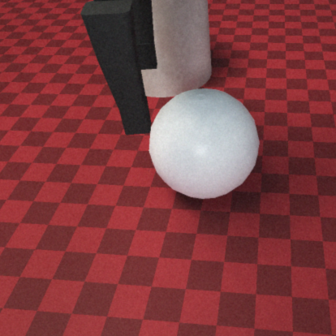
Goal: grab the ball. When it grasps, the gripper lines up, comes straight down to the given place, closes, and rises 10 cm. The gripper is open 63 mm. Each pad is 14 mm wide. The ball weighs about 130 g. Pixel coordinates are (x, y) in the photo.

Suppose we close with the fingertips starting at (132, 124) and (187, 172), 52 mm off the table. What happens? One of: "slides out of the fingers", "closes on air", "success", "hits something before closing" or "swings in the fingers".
slides out of the fingers
